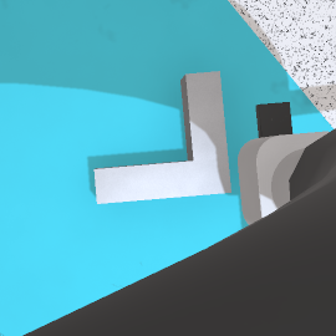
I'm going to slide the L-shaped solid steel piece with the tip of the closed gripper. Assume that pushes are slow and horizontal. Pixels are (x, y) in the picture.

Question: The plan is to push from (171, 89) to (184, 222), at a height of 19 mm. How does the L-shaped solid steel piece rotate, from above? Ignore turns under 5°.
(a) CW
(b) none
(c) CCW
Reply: b
